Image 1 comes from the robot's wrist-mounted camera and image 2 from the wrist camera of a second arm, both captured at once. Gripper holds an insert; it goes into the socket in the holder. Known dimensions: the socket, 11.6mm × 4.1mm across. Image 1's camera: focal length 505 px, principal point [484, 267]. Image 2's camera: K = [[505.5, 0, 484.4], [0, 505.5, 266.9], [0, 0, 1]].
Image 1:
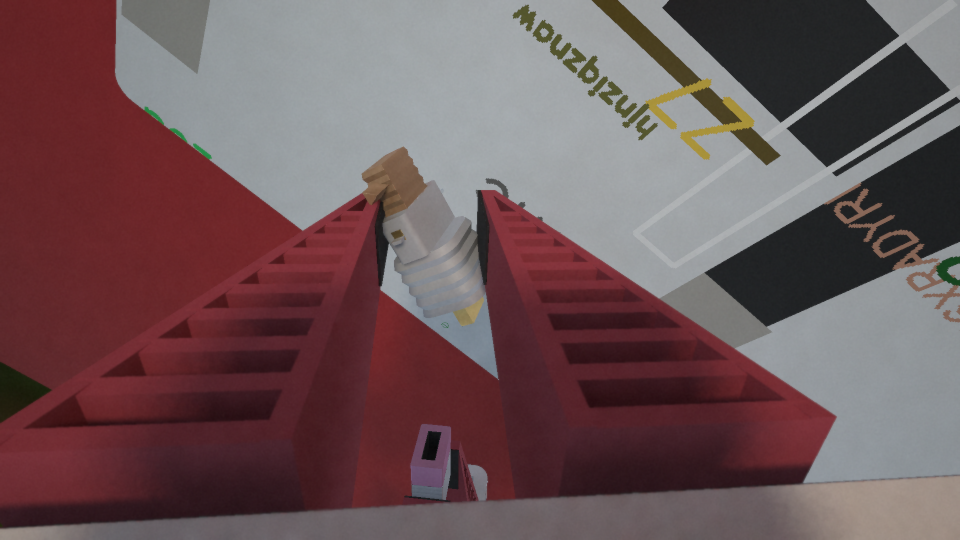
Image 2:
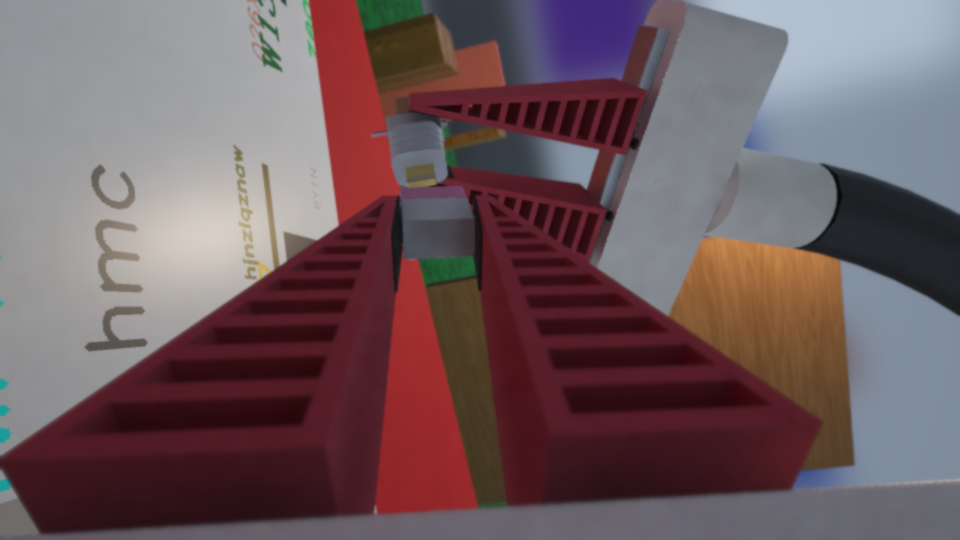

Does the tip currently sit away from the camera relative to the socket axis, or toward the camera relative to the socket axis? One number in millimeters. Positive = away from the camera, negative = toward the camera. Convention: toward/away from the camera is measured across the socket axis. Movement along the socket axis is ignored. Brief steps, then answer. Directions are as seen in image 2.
Image 2: tip at [422, 183], socket at [431, 204]
Image 1: tip at [473, 313], socket at [431, 445]
Let g be the gap along the axis, d the offset away from image 2's camera, and s the offset to the right in image 2
s ≈ -1.9 mm
In image 2 it looks 8.5 mm out along the axis: 0.37 g - 0.93 d - 0.02 s = 8.5
In image 1 it looks 34.2 mm out along the axis: 0.67 g - 0.26 d - 0.7 s = 34.2
Solving: g = 53.8 mm, d = 12.3 mm
Answer: 12.3
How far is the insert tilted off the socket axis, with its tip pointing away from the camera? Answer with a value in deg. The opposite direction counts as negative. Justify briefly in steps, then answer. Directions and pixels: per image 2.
Tip at [422, 183]
30 mm back along its center line: [415, 130]
If it were straight, that would be at [417, 161]
The difference has a component of 34.0 px toward the camera
At about 2.31 px/mm, that's 34.0 / 2.31 = 14.7 mm
Its rear end leans asin(14.7 / 30) = 29° that way, so its tip points away from the camera
Answer: 29
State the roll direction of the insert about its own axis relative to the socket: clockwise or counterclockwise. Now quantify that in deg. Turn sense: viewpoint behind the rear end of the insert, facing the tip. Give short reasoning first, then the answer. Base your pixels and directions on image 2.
Across its tip, its midline runs from [408, 185] to [435, 181]
Matched to the socket, that would run from [408, 184] to [435, 183]
So it's rolled about 10° clockwise
Answer: 10° clockwise
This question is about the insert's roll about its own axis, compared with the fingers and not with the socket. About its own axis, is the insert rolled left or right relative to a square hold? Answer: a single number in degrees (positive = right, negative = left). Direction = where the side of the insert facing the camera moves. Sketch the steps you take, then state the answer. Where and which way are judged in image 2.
Across its tip, its midline runs from [408, 185] to [435, 181]
Square in the fingers, that would run from [408, 182] to [435, 185]
So it's rolled about 23° left
Answer: -23
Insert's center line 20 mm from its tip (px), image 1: [438, 254]
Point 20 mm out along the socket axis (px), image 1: [431, 400]
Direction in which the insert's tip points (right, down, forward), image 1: [0.45, 0.81, 0.37]
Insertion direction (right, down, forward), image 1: [-0.04, 0.88, 0.48]
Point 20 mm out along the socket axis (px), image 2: [427, 181]
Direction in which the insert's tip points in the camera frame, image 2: [0.16, 0.84, -0.52]
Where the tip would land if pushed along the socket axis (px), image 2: [433, 242]
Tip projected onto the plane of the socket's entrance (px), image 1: [468, 449]
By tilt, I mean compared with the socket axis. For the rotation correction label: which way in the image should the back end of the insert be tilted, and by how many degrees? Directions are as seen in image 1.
Right, 29°
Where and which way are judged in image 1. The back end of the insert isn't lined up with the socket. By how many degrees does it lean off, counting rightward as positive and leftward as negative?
-29°
